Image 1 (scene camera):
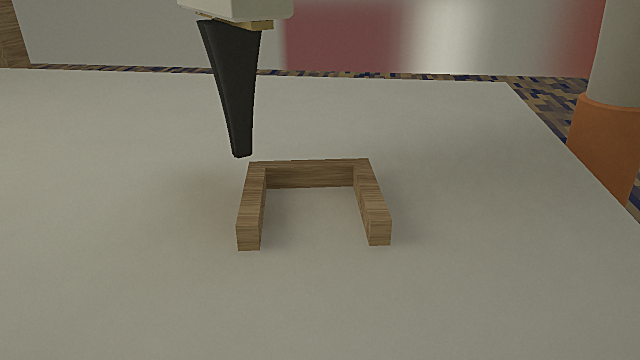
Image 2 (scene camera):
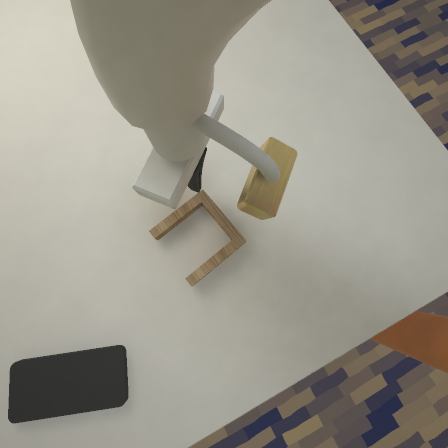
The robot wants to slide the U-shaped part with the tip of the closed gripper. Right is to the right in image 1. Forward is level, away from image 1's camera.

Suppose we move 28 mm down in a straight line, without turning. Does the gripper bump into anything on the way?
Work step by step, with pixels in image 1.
Path of the gripper's tip: (242, 155) to (245, 183)
Height above the table: 30 mm to 3 mm
After 10 mm, a finger hits the U-shaped part at (251, 164).
Answer: Yes
